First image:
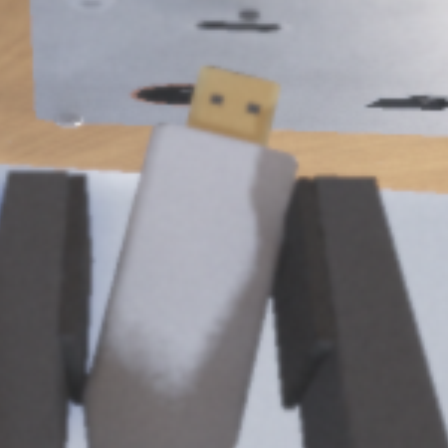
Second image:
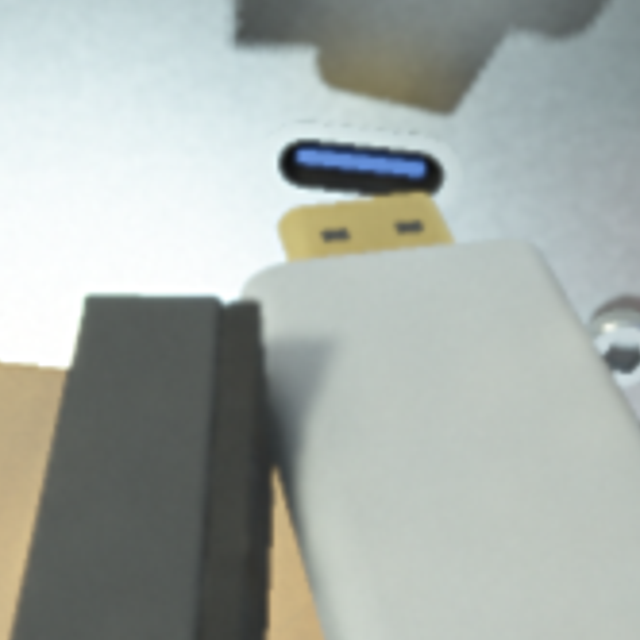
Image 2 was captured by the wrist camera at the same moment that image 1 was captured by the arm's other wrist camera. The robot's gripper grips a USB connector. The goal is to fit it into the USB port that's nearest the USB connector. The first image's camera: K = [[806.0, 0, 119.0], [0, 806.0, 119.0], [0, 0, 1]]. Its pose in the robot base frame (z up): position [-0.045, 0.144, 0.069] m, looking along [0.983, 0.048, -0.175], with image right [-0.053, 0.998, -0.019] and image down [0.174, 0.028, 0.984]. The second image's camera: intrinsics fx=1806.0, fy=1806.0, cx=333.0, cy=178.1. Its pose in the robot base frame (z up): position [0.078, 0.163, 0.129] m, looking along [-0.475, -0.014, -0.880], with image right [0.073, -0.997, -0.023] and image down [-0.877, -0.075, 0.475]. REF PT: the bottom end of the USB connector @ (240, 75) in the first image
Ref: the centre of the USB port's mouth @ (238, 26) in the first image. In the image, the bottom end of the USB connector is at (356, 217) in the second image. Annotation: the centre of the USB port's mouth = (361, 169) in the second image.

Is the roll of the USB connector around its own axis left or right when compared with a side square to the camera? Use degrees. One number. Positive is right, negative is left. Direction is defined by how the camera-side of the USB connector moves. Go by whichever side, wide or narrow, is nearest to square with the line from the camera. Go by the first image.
4
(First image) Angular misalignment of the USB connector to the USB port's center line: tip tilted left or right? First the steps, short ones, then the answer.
Tip at (240, 75)
30 mm back along its center line: (169, 378)
If it were straight, that would be at (243, 387)
The difference has a component of 73.2 px left
At about 10.78 px/mm, that's 73.2 / 10.78 = 6.8 mm
Its rear end leans asin(6.8 / 30) = 13° that way, so its tip points right
Answer: Right
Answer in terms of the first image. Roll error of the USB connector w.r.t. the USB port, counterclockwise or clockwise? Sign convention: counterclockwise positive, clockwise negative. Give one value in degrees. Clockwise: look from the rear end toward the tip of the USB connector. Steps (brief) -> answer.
Across its tip, its midline runs from (201, 66) to (280, 85)
Matched to the USB port, that would run from (201, 64) to (279, 86)
So it's rolled about 6° counterclockwise
Answer: 6
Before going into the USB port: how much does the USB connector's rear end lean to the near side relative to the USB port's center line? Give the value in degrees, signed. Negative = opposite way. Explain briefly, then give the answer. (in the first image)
If it were straight, the USB connector would be seen about 77° from end-on
It's seen about 73° from end-on
Its rear end leans 77 - 73 = 4° to the near side, so its tip points to the far side
Answer: 4
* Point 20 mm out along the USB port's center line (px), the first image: (240, 224)
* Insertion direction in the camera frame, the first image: [0.02, -0.98, 0.18]
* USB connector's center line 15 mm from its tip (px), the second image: (434, 397)
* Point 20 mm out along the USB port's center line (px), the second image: (356, 390)
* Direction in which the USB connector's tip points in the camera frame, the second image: [-0.21, -0.50, 0.84]
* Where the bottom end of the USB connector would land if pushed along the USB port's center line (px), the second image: (357, 169)
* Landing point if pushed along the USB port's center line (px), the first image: (240, 26)
